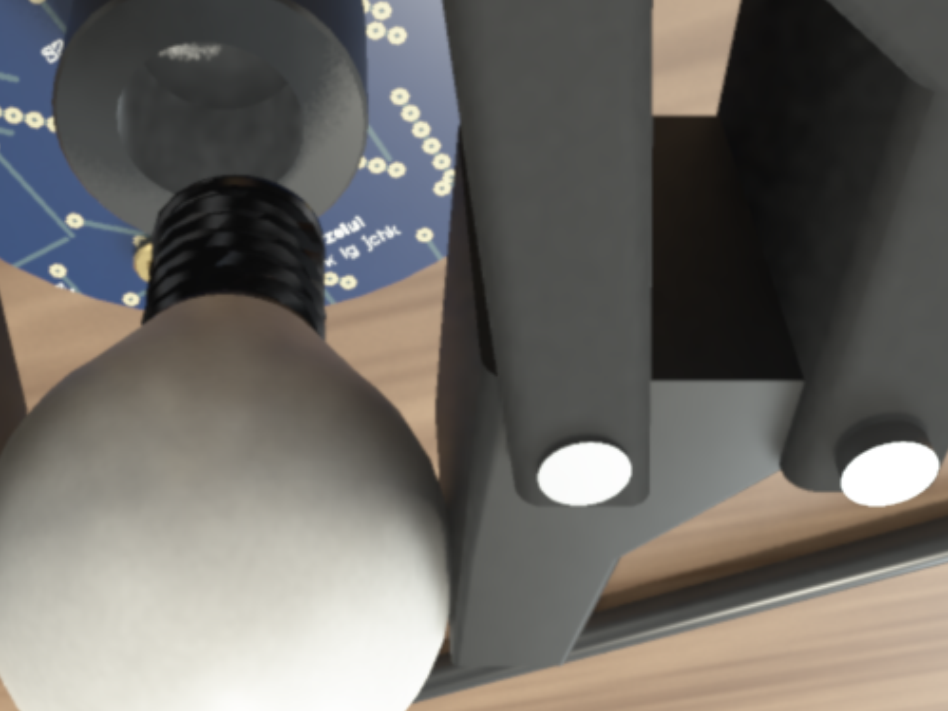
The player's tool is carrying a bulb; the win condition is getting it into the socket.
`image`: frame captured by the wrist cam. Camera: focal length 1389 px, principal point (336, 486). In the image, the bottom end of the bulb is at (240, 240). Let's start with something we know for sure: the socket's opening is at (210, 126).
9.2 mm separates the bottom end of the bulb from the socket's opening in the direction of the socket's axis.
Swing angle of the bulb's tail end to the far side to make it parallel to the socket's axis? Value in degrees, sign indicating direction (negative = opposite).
-2
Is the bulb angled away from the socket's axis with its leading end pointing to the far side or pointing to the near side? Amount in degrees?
Near side, 2°
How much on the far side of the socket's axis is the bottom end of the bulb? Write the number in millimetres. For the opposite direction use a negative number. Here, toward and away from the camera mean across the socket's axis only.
4.0
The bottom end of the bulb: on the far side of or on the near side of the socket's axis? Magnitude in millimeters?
Far side, 4.0 mm
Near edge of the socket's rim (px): (217, 43)
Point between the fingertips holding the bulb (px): (222, 525)
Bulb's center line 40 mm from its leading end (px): (209, 670)
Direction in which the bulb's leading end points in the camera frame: [0.00, -0.77, 0.64]
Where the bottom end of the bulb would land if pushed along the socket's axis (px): (245, 171)
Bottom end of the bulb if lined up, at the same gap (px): (203, 195)
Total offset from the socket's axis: 5.1 mm
